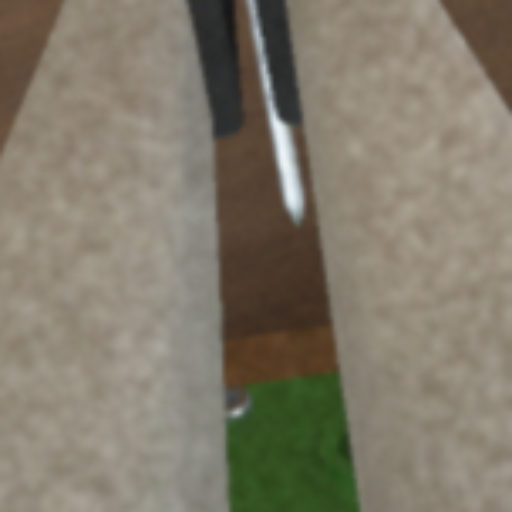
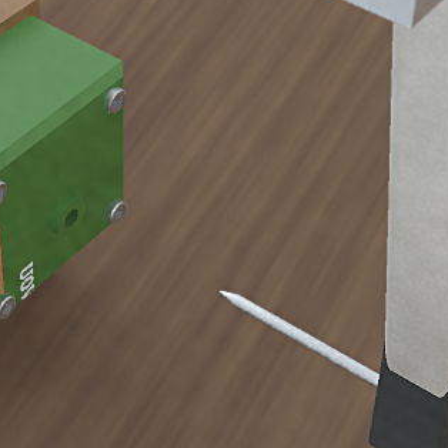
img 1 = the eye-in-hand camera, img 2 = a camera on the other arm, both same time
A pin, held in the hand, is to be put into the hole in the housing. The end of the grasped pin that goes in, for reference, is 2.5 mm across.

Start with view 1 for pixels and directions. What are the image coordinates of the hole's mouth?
[353, 445]

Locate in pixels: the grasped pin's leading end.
[298, 224]

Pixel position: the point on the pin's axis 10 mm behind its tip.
[285, 154]

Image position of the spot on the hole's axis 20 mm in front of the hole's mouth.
[331, 324]

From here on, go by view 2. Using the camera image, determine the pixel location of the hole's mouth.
[71, 218]

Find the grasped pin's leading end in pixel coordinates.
[220, 291]

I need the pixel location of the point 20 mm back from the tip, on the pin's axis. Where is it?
[306, 340]

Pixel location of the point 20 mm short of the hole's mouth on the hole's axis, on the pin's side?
[147, 262]

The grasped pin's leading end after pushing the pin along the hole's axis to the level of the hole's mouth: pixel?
[76, 209]

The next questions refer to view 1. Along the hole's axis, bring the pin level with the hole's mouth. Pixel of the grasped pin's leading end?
[341, 455]

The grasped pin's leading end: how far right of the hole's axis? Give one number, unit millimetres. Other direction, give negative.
-1.7

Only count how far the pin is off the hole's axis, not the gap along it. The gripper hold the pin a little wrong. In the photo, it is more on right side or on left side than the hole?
Left side

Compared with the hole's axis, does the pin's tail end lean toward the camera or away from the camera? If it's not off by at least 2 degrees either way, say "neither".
neither

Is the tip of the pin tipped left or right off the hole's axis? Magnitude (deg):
0.0 degrees

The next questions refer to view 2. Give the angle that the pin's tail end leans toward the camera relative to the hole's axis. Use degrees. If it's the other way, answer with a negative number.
0.0

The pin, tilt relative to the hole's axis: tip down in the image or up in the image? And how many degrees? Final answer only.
0.0 degrees
